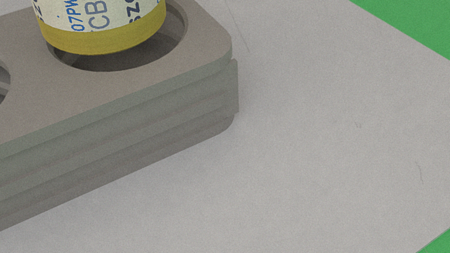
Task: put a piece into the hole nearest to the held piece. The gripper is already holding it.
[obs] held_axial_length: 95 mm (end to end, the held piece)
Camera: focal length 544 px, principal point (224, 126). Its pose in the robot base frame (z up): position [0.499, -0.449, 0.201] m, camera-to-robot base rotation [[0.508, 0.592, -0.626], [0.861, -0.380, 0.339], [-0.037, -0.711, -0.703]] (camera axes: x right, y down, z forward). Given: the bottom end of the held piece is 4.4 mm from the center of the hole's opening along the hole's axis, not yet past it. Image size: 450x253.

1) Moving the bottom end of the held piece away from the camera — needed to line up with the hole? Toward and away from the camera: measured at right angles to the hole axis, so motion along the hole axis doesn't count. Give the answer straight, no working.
no
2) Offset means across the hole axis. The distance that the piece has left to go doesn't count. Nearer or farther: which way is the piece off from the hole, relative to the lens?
Farther
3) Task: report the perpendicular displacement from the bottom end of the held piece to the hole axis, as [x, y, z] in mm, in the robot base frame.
[2.9, 4.9, 0.0]
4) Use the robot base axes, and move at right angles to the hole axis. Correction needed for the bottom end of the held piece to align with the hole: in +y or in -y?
+y
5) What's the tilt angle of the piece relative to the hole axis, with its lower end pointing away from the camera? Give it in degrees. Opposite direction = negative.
0
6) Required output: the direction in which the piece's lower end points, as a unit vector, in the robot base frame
[0.00, 0.00, -1.00]
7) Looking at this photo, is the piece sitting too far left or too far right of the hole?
It's sitting too far left.
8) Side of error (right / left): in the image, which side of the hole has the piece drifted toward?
Left
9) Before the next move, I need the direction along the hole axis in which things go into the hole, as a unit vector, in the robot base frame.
[0.00, 0.00, -1.00]
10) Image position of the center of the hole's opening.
(117, 27)
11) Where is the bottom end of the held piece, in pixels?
(104, 20)
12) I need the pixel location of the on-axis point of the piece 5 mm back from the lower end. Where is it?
(102, 11)
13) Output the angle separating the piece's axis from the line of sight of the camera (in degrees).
58
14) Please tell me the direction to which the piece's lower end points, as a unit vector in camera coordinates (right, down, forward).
[0.04, 0.71, 0.70]
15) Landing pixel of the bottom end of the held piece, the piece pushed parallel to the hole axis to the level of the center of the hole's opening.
(106, 27)
